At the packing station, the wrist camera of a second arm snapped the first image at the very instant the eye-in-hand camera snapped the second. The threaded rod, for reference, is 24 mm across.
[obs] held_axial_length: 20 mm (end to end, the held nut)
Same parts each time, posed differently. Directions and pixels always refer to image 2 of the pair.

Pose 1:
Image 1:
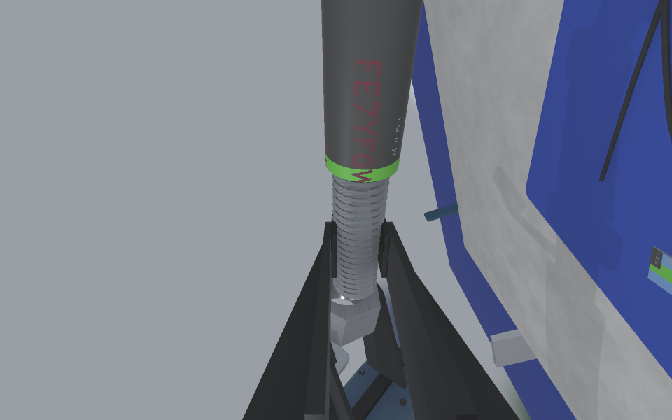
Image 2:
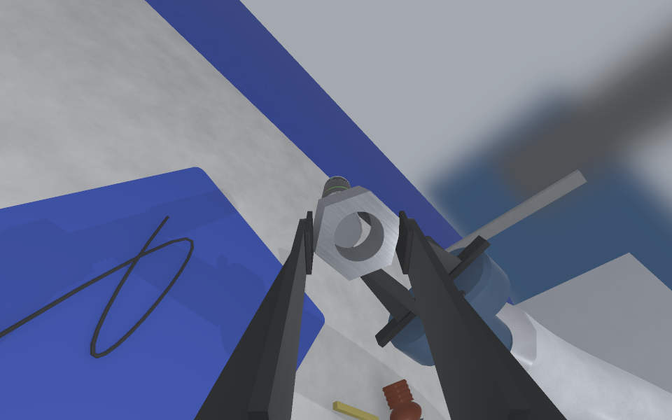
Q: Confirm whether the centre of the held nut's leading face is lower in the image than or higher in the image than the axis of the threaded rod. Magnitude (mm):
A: 3.5 mm higher
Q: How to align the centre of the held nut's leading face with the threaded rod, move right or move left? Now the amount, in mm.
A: 4.3 mm left
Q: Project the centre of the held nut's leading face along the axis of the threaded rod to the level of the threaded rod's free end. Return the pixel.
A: (348, 224)

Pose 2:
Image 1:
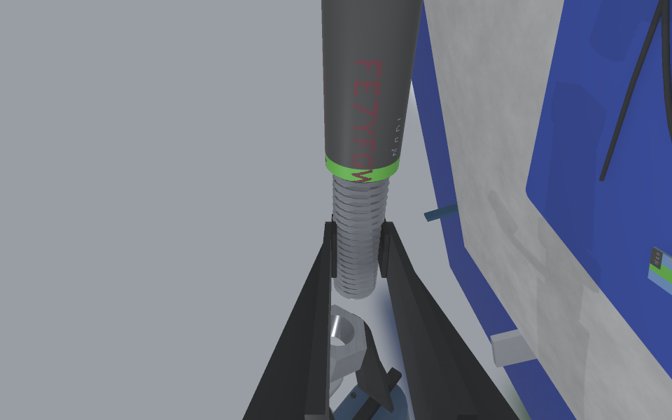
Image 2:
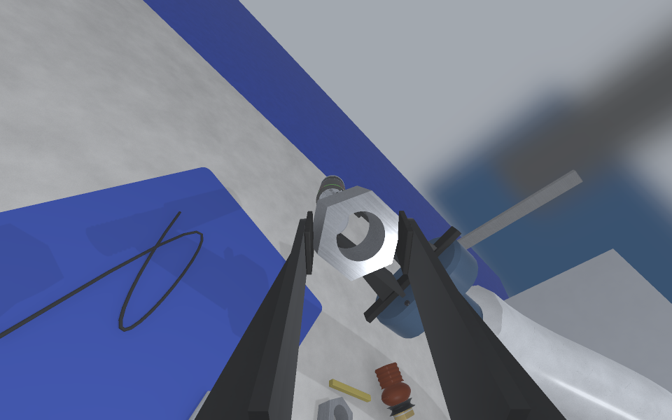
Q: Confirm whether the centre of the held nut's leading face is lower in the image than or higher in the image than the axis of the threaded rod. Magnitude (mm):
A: 5.9 mm higher
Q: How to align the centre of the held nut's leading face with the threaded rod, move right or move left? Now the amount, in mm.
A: 9.1 mm left
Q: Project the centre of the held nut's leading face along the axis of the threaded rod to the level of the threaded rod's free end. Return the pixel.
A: (345, 210)

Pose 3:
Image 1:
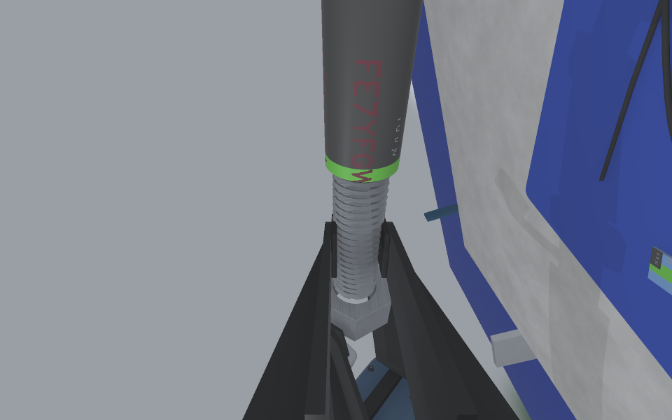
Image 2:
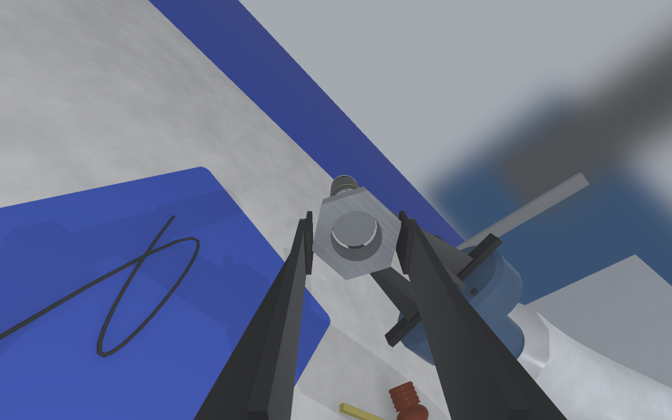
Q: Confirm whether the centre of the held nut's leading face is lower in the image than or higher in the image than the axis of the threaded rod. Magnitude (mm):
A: 0.1 mm higher
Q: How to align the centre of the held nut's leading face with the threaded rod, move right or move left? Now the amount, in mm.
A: 0.0 mm
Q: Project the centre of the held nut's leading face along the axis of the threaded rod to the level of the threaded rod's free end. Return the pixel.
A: (353, 226)

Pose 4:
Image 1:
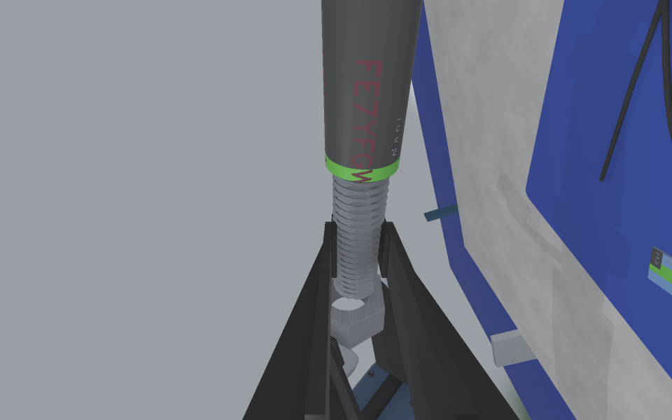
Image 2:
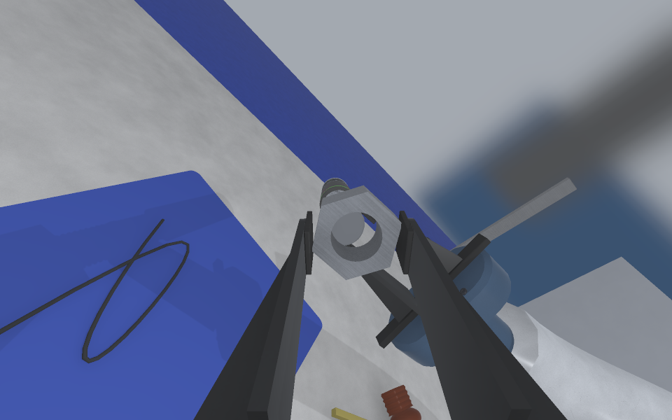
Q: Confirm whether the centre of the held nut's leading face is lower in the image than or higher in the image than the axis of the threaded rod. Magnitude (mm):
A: 0.5 mm higher
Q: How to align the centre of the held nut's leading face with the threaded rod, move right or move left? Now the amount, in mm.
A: 5.4 mm left
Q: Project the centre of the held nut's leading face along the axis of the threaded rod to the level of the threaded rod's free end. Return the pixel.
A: (353, 224)

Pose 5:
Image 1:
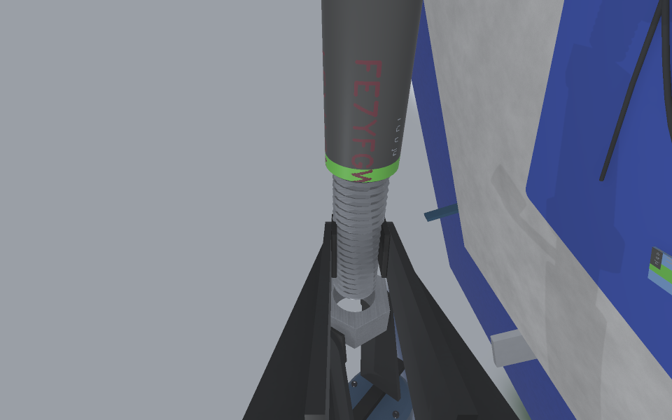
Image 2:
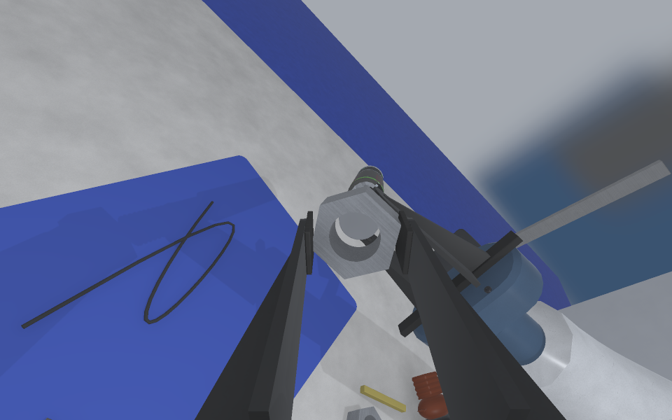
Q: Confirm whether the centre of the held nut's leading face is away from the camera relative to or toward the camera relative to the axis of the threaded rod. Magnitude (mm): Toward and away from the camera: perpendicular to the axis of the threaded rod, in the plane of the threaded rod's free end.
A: 0.0 mm
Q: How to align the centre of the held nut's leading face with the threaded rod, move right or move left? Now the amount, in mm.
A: 0.0 mm
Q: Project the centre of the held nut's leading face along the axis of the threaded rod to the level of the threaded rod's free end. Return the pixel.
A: (359, 220)
